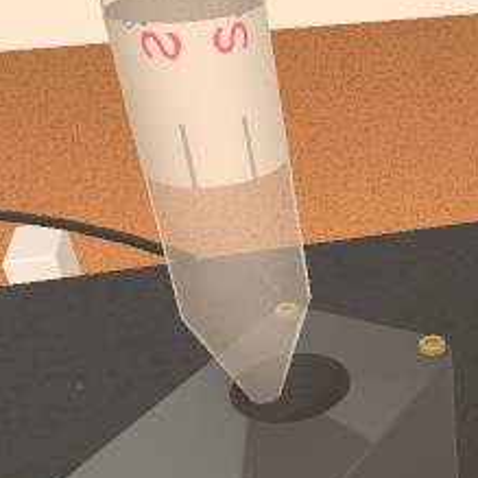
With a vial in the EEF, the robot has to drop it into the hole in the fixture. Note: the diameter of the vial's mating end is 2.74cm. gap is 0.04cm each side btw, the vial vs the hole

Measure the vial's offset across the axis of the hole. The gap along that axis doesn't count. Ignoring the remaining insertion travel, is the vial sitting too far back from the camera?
No.
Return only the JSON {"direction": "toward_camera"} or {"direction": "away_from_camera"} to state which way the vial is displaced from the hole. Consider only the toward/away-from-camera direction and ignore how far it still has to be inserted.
{"direction": "toward_camera"}
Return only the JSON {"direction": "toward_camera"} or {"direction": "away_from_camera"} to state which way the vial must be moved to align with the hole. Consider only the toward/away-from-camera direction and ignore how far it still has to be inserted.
{"direction": "away_from_camera"}
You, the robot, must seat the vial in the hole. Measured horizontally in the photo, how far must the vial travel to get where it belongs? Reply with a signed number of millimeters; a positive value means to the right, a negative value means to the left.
+6 mm
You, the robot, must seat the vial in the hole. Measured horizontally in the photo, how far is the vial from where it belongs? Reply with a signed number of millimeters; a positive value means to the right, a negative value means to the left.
-6 mm
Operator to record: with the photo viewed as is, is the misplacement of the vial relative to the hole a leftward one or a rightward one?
Leftward
